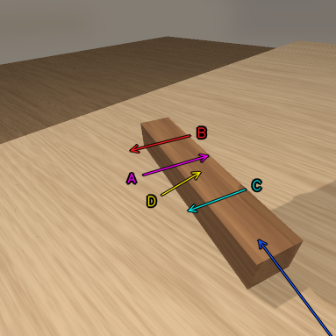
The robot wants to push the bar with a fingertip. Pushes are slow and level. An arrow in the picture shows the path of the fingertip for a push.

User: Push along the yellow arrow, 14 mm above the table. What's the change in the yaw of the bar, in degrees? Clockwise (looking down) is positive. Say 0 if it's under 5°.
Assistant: 0
